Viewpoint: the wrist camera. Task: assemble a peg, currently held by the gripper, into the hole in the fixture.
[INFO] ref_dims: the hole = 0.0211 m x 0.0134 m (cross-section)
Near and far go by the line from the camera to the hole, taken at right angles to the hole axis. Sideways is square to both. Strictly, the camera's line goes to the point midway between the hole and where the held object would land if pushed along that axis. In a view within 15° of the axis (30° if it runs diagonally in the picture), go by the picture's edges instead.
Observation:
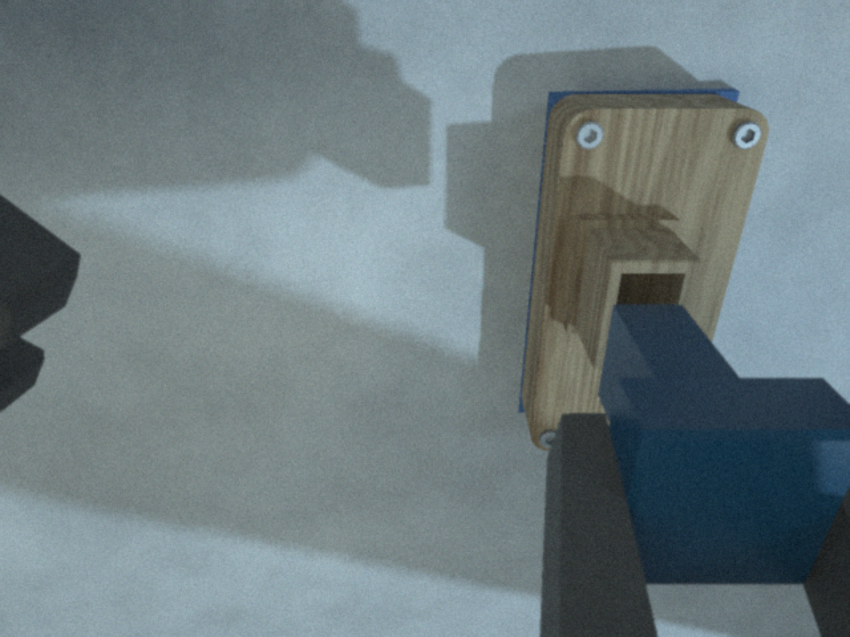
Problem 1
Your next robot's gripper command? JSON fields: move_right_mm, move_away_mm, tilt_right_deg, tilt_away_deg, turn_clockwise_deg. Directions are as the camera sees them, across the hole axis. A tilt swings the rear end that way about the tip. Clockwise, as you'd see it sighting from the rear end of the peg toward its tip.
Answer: {"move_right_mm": 4.6, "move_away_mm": 4.6, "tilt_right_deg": 0, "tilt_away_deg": 0, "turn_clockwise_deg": 0}

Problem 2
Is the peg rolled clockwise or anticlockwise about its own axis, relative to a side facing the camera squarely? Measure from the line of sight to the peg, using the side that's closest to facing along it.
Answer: Clockwise

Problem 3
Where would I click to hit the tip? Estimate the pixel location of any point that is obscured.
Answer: (638, 351)

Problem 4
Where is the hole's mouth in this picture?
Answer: (644, 317)

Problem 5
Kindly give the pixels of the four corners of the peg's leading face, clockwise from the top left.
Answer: (613, 304), (682, 304), (661, 394), (597, 394)

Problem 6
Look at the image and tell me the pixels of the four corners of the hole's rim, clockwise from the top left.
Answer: (621, 273), (685, 273), (666, 357), (606, 357)

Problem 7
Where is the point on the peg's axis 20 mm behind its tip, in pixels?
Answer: (675, 416)

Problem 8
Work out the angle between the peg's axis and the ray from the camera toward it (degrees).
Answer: 37

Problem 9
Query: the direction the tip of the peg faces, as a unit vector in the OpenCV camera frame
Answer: [0.00, -0.49, 0.87]

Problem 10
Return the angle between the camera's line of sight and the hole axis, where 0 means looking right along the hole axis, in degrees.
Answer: 35

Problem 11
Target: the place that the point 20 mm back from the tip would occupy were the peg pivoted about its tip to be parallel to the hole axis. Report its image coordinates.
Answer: (675, 416)

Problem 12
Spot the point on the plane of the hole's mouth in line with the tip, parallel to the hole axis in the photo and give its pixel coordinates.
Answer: (615, 312)

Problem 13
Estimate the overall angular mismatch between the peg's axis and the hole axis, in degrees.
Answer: 0
